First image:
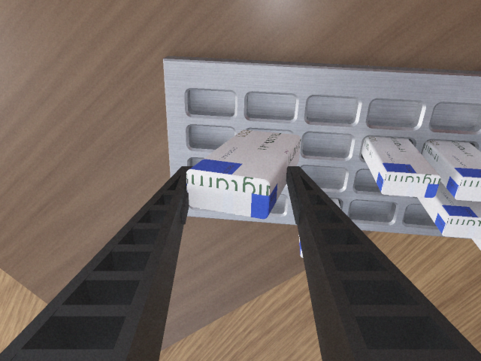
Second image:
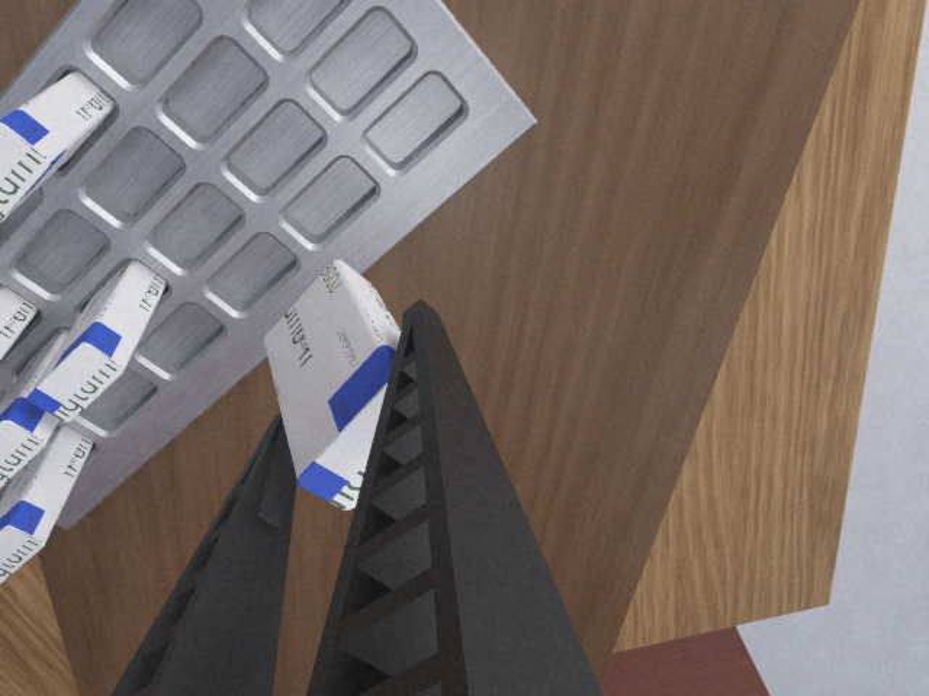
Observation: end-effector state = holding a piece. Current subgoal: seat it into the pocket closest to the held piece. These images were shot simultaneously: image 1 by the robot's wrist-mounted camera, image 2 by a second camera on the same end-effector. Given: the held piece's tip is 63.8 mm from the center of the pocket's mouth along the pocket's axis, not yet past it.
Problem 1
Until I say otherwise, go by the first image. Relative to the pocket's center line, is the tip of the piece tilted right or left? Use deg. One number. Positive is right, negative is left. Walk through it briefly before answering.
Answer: Tip at (269, 146)
50 mm back along its center line: (230, 189)
If it were straight, that would be at (265, 206)
The difference has a component of 35.9 px left
At about 3.23 px/mm, that's 35.9 / 3.23 = 11.1 mm
Its rear end leans asin(11.1 / 50) = 13° that way, so its tip points right
Answer: 13
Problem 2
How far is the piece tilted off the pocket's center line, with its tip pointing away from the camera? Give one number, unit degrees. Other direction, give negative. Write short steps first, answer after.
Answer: Tip at (269, 146)
50 mm back along its center line: (230, 189)
If it were straight, that would be at (265, 206)
The difference has a component of 12.3 px toward the camera
At about 2.81 px/mm, that's 12.3 / 2.81 = 4.4 mm
Its rear end leans asin(4.4 / 50) = 5° that way, so its tip points away from the camera
Answer: 5
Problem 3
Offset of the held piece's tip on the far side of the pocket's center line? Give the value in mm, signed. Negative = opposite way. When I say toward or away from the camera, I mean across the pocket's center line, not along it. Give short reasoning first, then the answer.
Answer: The first image: tip at (269, 146), pocket at (270, 107)
The second image: tip at (319, 314), pocket at (329, 204)
Let g be the gap along the axis, d the offset away from the first image's camera, and s the offset to the right in the first image
s ≈ 0.7 mm
In the first image it looks 16.4 mm out along the axis: 0.27 g + 0.96 d - 0.01 s = 16.4
In the second image it looks 25.2 mm out along the axis: 0.38 g - 0.57 d + 0.73 s = 25.2
Solving: g = 63.7 mm, d = -0.8 mm
Answer: -0.8
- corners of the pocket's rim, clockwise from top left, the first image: (247, 93), (296, 96), (294, 121), (246, 118)
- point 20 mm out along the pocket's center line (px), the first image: (270, 117)
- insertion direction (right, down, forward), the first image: [0.09, -0.45, 0.89]
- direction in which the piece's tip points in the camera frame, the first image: [0.31, -0.35, 0.88]
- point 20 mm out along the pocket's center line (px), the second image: (326, 231)
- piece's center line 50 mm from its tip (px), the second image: (368, 432)
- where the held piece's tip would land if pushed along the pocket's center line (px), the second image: (330, 208)
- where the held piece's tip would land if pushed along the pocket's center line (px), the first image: (272, 105)
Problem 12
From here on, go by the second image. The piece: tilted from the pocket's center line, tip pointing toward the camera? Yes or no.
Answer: no
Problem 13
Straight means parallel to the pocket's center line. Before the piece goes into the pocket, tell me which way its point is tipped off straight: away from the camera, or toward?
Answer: Away
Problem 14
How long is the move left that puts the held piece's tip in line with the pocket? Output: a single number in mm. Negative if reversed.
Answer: 0.4
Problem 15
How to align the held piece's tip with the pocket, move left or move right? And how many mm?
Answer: left, 0.4 mm
